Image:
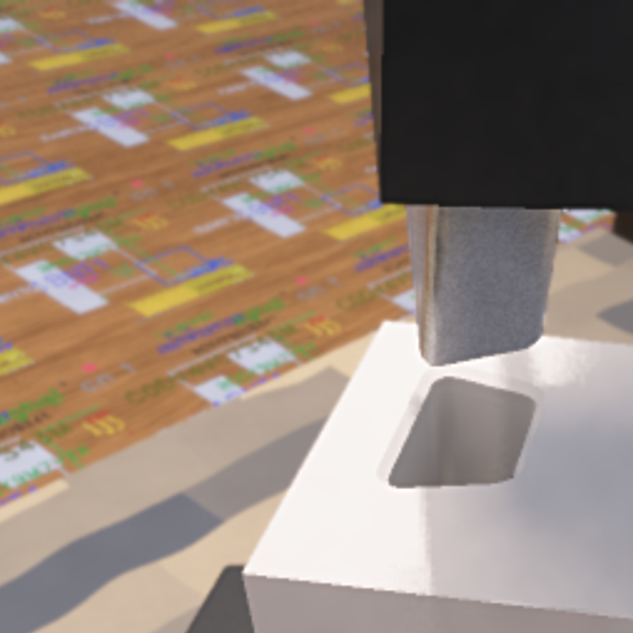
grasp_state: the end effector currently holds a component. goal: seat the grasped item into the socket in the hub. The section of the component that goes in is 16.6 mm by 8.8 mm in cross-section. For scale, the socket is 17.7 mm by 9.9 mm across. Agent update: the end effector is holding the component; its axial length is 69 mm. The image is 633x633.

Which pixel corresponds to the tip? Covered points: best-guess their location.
(472, 287)

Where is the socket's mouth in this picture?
(467, 425)

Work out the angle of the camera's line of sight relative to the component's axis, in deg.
47.6

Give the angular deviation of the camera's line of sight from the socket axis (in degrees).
57.0

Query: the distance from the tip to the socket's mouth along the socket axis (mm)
15.7

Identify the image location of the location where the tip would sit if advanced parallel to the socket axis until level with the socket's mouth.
(480, 465)

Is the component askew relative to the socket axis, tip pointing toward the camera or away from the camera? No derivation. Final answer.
Away

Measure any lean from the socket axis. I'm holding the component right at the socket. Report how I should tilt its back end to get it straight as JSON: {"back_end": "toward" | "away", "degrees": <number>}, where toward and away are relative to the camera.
{"back_end": "away", "degrees": 15.8}

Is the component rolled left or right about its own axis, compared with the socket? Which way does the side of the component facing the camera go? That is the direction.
Right

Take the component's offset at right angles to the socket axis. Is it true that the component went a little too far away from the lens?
No

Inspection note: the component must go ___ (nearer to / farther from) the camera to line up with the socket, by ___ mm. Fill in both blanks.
Farther from, 5.9 mm
